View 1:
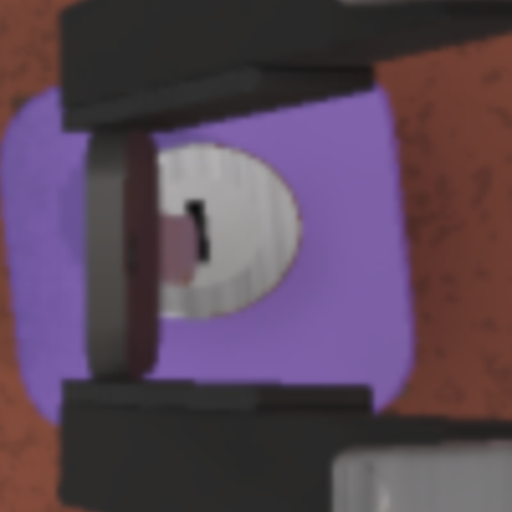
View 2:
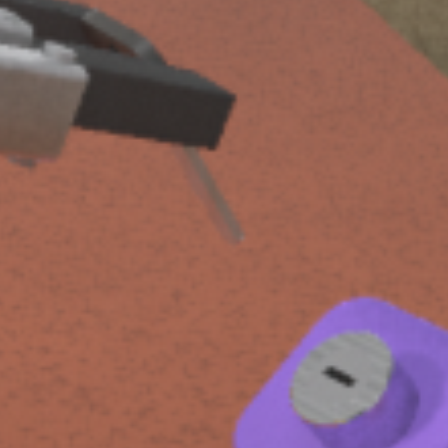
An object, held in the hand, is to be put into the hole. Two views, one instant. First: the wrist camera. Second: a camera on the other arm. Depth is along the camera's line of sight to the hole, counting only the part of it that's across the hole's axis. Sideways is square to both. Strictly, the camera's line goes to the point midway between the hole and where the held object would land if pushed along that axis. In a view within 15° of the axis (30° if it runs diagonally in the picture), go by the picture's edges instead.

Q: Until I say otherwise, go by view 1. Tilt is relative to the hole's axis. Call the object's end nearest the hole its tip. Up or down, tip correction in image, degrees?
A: Up 2.3°
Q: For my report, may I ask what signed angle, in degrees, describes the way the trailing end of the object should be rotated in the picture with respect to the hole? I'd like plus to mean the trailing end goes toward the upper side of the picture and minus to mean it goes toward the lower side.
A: -2.3°
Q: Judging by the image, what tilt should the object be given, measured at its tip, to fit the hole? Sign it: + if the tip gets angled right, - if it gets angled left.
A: -5.5°
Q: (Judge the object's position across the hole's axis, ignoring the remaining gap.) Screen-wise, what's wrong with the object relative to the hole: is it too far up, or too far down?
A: It's too far down on the screen.
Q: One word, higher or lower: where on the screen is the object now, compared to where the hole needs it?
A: lower
